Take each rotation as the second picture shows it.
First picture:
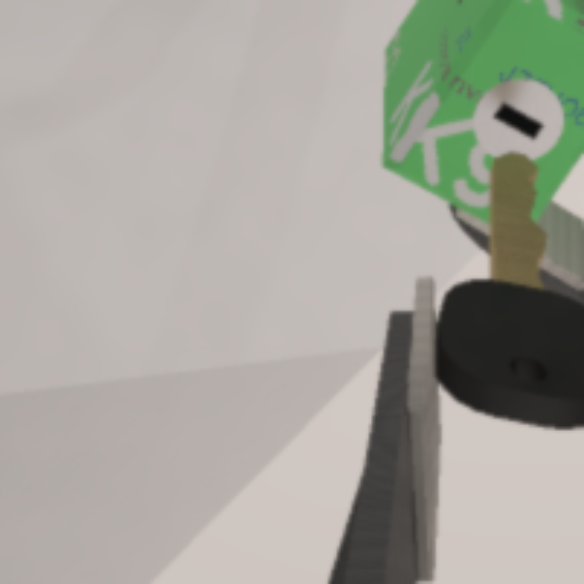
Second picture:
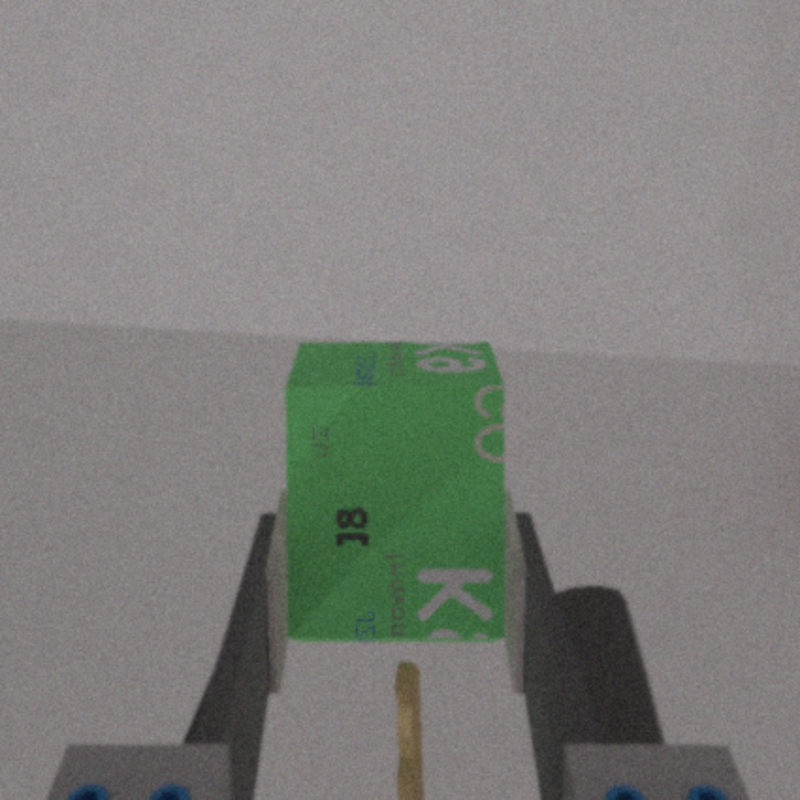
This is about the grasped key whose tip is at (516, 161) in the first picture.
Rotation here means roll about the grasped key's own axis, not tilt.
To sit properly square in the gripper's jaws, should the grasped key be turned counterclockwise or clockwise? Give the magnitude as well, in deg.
Clockwise, 16°
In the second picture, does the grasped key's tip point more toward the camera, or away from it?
Toward
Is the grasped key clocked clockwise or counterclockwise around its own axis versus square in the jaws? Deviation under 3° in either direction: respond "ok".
Counterclockwise
